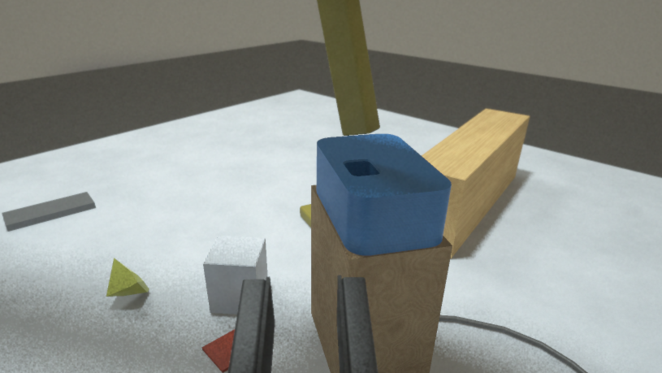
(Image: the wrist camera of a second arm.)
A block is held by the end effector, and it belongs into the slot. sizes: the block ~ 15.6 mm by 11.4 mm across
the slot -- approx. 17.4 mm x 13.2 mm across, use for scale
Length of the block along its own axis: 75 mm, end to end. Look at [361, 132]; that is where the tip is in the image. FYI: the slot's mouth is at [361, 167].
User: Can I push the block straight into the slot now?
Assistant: No. Swing the block's back end 13 degrees right and 9 degrees to the near side, pivoting on its tip. Turn it 42 degrees clockwise, as seen from its back end. Move the block 0.9 mm right and 5.2 mm to the near side. Then slide it straight in.

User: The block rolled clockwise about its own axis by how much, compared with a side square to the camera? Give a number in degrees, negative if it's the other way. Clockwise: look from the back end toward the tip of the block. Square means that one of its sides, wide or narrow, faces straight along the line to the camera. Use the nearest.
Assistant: 32

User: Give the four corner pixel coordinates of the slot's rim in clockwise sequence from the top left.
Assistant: [342, 161], [368, 159], [381, 173], [353, 176]

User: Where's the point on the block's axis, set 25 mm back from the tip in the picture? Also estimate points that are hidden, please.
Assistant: [351, 76]

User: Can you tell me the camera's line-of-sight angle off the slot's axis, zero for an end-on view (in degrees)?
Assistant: 67

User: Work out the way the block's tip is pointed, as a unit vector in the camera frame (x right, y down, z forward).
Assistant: [0.20, 0.93, 0.31]

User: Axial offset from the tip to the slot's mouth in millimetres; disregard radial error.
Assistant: 15.2 mm

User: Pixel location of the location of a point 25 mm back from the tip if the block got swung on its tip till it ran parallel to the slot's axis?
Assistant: [364, 76]

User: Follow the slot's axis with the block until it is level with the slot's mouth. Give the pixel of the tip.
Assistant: [359, 162]

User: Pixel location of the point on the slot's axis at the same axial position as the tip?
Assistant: [363, 136]
